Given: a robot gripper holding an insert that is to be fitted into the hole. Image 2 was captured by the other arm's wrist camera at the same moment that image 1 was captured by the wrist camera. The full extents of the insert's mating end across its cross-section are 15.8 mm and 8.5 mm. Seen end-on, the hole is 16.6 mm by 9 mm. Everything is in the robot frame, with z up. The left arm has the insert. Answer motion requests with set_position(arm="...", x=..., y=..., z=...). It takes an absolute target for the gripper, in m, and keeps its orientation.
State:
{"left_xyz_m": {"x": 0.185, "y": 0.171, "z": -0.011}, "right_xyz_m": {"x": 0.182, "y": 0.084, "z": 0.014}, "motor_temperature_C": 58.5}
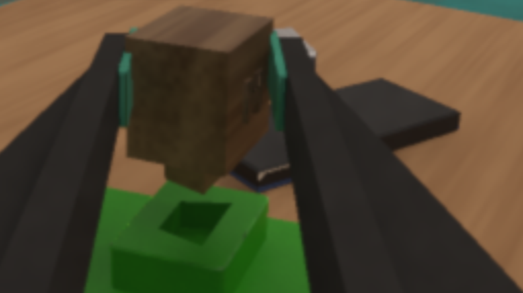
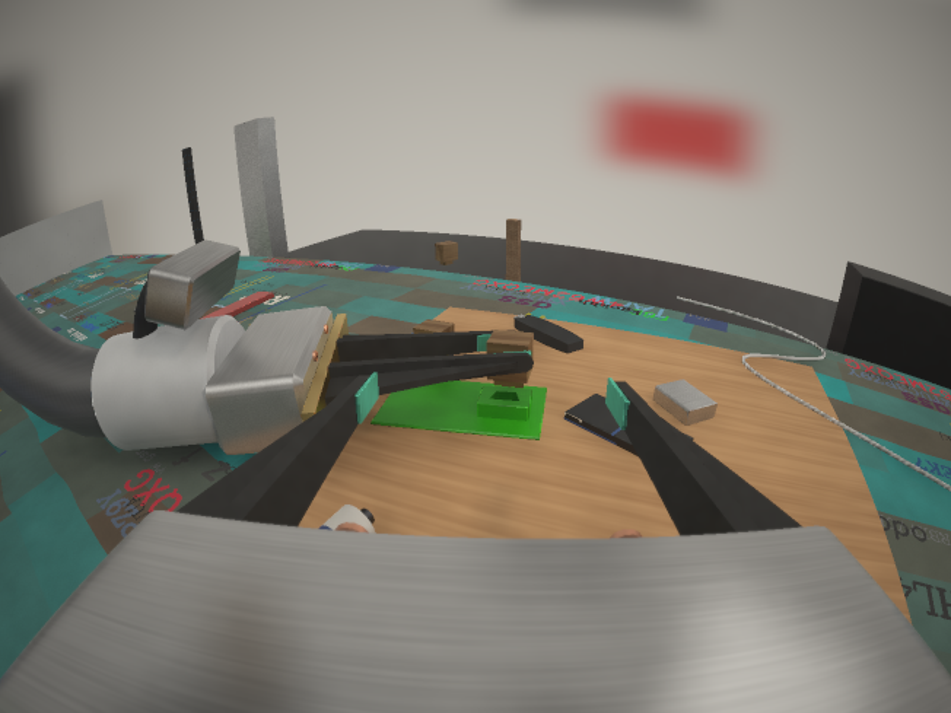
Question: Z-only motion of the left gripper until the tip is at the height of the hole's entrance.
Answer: set_position(arm="left", x=0.185, y=0.171, z=-0.019)
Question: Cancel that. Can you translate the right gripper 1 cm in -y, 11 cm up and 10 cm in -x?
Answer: set_position(arm="right", x=0.082, y=0.074, z=0.124)
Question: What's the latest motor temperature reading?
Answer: 58.5 C
